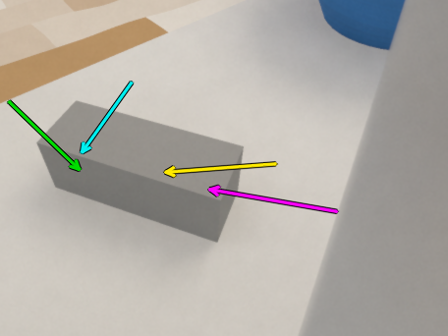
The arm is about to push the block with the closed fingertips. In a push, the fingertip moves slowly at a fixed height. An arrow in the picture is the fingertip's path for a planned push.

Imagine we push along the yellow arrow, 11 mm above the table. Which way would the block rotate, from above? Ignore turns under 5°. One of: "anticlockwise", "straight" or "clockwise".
clockwise
